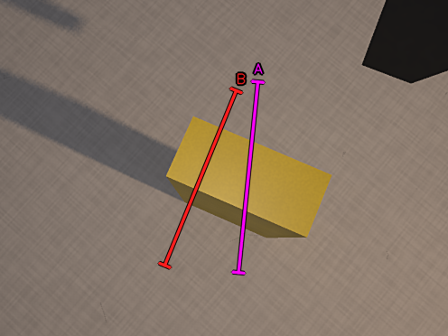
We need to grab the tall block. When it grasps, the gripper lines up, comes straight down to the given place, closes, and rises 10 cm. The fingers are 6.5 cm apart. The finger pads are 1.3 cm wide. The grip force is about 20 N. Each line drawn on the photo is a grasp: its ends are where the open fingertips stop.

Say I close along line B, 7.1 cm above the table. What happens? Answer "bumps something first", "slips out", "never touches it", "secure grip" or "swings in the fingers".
secure grip
